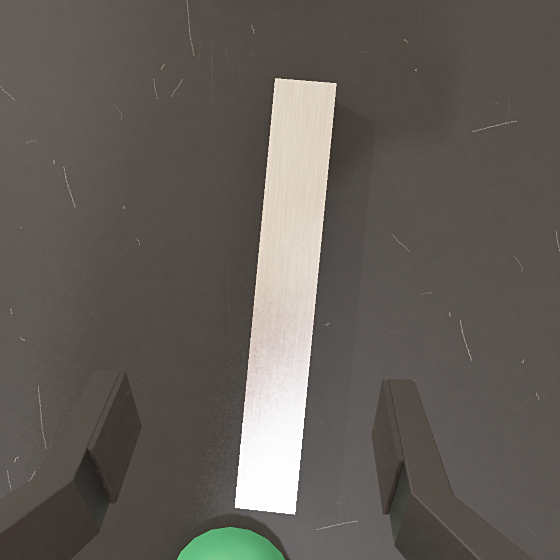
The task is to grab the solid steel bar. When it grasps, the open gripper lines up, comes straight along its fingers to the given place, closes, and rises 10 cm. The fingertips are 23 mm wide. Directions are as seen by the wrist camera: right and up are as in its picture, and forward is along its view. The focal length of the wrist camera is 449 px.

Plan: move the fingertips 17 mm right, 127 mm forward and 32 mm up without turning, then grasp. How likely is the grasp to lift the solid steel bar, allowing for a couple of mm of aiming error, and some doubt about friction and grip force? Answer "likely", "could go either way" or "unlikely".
likely

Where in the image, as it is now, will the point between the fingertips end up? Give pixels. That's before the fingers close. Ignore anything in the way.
[298, 284]
